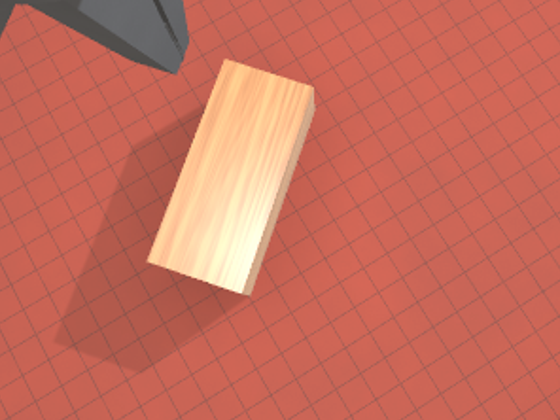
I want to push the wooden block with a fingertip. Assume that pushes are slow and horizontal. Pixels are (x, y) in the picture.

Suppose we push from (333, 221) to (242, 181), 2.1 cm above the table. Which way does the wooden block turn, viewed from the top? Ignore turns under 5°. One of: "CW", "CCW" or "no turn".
no turn

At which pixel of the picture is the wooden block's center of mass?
(237, 180)
